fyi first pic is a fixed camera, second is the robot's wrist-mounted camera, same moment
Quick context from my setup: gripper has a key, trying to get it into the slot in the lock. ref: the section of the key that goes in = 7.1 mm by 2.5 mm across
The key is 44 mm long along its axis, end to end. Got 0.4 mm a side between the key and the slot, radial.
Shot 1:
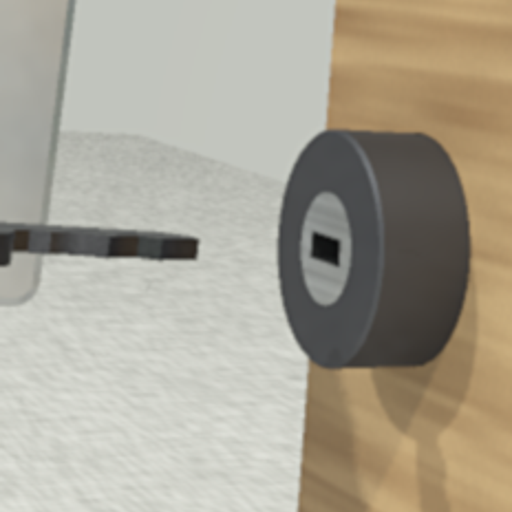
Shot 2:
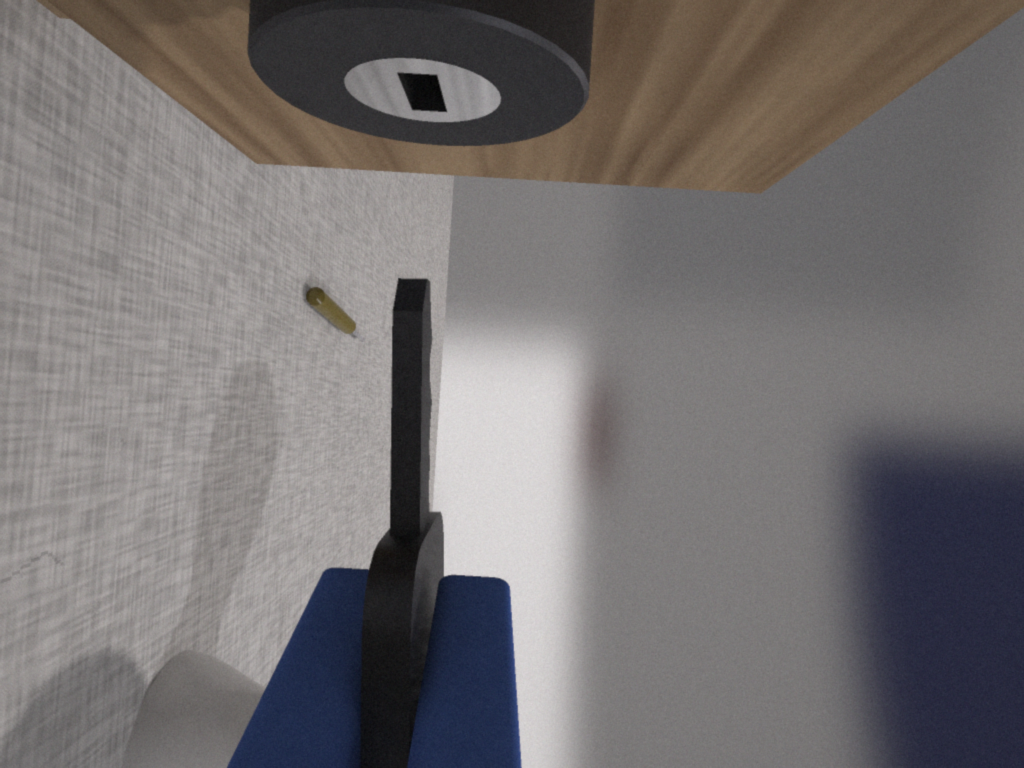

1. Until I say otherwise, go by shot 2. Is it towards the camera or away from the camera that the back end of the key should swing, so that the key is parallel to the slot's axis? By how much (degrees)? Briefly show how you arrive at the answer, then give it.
Tip at (414, 280)
30 mm back along its center line: (410, 623)
If it were straight, that would be at (395, 622)
The difference has a component of 1.5 px towards the camera
At about 4.39 px/mm, that's 1.5 / 4.39 = 0.3 mm
Its back end leans asin(0.3 / 30) = 1° that way, so its tip points away from the camera
=> 1° away

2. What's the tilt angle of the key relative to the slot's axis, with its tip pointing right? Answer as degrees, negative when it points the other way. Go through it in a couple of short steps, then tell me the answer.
Tip at (414, 280)
30 mm back along its center line: (410, 623)
If it were straight, that would be at (395, 622)
The difference has a component of 15.0 px right
At about 11.54 px/mm, that's 15.0 / 11.54 = 1.3 mm
Its back end leans asin(1.3 / 30) = 2° that way, so its tip points left
=> -2

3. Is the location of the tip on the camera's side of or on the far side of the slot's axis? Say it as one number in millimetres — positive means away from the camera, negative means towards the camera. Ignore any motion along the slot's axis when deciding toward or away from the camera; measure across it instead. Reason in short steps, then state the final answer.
Shot 2: tip at (414, 280), slot at (423, 93)
Shot 1: tip at (195, 248), slot at (325, 248)
Let g be the gap along the axis, d the offset away from shot 2's camera, and s the offset to the right in shot 2
s ≈ 0.1 mm
In shot 2 it looks 15.0 mm out along the axis: 0.93 g + 0.36 d = 15.0
In shot 1 it looks 14.0 mm out along the axis: 0.91 g - 0.4 d - 0.12 s = 14.0
Solving: g = 15.8 mm, d = 0.9 mm
=> +0.9

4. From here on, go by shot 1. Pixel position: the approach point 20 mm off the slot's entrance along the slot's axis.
(155, 247)

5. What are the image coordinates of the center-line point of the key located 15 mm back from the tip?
(56, 240)

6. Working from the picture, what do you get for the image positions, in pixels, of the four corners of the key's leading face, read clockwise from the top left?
(192, 236), (199, 238), (197, 260), (190, 257)

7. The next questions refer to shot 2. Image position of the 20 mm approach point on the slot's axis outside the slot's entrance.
(410, 328)

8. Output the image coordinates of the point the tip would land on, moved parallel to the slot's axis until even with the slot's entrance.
(425, 96)

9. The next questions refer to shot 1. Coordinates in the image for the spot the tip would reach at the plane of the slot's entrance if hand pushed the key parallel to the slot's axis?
(328, 249)

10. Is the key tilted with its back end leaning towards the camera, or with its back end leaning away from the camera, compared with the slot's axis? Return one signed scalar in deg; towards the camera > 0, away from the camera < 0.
0
